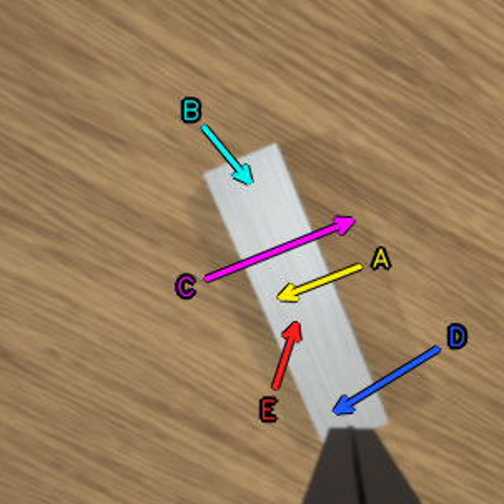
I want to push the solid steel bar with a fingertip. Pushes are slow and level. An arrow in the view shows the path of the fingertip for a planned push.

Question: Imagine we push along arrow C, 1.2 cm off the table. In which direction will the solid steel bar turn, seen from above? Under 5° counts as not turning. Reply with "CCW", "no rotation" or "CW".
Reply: CW
